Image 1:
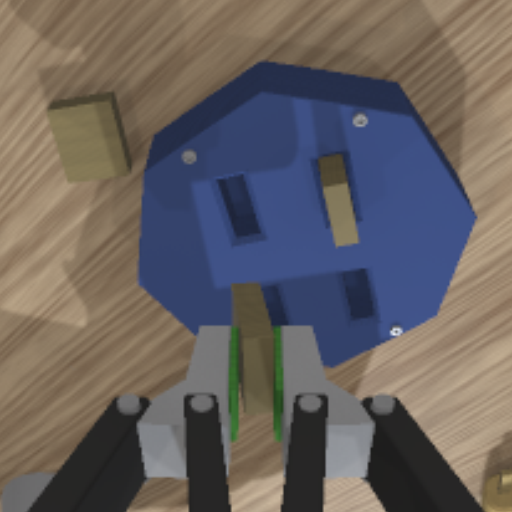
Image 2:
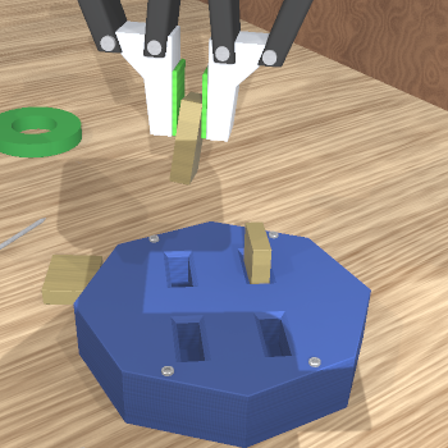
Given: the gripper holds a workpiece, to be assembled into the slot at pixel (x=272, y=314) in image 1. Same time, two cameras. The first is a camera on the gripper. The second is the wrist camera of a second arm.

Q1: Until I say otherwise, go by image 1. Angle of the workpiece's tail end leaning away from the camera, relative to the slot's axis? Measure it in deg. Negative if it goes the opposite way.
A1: -14

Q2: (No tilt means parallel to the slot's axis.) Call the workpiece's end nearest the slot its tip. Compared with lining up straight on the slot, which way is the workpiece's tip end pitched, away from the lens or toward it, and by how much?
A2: Away from the lens, 14°

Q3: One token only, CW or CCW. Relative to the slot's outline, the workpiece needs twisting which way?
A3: CCW

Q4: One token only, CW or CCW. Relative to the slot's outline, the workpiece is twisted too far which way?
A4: CW

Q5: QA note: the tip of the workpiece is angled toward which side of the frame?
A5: Left

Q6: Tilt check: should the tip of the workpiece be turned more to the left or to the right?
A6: right

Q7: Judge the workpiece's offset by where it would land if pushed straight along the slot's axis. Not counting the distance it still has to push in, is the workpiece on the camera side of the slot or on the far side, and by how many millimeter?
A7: On the camera side, 38 mm.

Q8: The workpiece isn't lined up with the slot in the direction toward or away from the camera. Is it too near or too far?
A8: Too near

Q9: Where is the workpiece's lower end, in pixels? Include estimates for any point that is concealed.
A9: (246, 318)

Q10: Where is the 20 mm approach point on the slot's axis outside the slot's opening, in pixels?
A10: (273, 356)

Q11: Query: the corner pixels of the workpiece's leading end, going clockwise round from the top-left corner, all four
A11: (231, 283), (259, 281), (260, 352), (233, 354)

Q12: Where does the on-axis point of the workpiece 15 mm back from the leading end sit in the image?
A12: (252, 348)

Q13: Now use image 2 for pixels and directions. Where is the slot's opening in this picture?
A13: (190, 337)

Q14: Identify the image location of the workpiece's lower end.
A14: (183, 176)

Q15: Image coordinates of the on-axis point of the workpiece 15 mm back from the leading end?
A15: (190, 134)

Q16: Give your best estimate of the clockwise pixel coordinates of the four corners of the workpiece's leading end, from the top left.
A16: (178, 167), (197, 171), (189, 185), (169, 181)

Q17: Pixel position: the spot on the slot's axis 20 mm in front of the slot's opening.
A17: (190, 291)

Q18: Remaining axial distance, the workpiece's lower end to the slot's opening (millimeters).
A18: 43 mm

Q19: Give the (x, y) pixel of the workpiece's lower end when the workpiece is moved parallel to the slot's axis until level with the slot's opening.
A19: (184, 276)

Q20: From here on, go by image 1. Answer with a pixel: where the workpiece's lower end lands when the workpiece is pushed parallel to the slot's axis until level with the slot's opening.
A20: (247, 224)

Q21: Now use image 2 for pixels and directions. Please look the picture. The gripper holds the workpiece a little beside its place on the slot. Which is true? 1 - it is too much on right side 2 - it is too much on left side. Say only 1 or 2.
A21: 2
